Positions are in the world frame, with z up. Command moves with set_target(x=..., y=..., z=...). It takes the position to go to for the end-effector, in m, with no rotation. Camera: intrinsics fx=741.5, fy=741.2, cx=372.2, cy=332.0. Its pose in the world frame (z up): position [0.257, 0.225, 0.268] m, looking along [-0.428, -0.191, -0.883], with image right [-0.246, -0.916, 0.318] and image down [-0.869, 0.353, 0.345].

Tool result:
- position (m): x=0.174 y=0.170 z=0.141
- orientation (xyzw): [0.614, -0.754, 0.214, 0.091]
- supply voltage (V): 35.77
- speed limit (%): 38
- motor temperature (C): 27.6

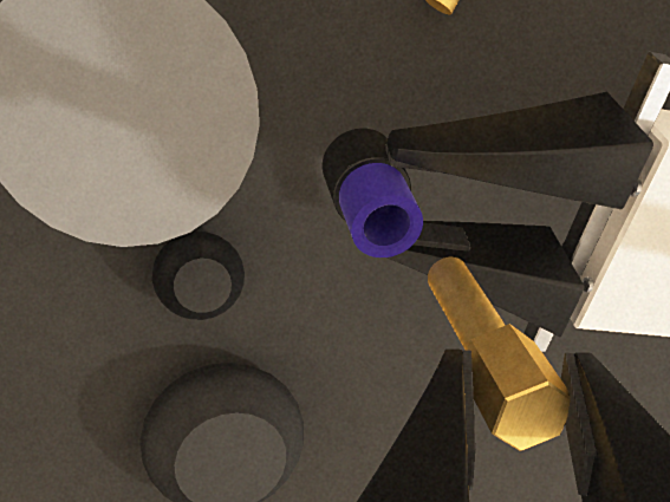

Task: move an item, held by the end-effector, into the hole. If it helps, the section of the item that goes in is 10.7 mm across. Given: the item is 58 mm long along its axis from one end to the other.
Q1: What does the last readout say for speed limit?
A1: 38%

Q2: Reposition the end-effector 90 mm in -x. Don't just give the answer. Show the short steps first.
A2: Now at x=0.174 y=0.170 z=0.141
Move by x=-0.090 y=0.000 z=0.000
x: 0.174 - 0.090 = 0.084
y: 0.170 + 0.000 = 0.170
z: 0.141 + 0.000 = 0.141
=> set_target(x=0.084, y=0.170, z=0.141)
